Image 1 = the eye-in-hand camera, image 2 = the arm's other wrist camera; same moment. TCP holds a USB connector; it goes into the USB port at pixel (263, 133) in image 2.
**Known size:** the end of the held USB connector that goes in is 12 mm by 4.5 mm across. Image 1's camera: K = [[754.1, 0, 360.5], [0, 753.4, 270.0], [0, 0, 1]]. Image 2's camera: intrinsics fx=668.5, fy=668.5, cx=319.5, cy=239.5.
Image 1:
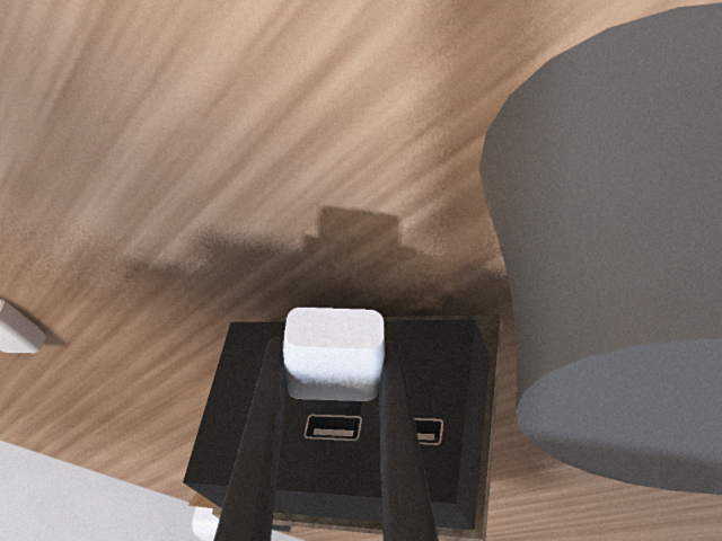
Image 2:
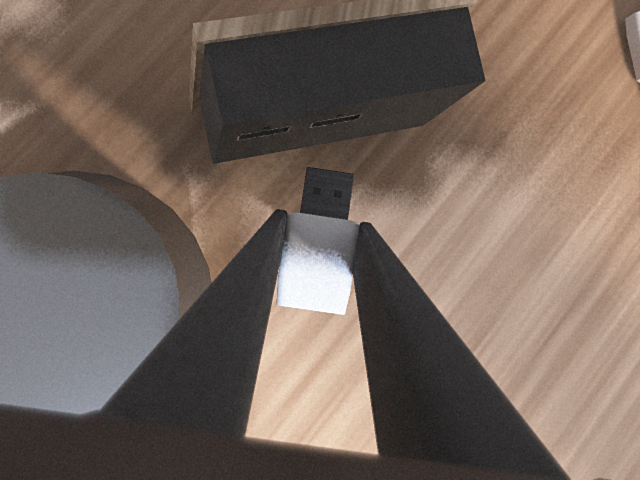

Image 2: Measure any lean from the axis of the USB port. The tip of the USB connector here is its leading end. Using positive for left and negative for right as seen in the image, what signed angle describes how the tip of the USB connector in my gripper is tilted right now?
-21°

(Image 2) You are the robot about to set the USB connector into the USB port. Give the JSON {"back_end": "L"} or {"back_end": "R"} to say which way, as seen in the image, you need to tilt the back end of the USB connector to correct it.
{"back_end": "R"}

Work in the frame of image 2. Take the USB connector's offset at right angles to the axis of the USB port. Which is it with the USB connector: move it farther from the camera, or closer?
Move it closer to the camera, 3 mm.

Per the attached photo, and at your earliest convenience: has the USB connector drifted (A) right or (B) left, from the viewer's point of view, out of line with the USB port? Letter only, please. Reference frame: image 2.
A

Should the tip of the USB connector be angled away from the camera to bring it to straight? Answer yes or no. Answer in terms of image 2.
no

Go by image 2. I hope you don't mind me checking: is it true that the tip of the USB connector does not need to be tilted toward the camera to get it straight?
No

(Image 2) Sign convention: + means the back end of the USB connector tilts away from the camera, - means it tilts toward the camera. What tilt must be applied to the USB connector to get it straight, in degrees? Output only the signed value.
+4
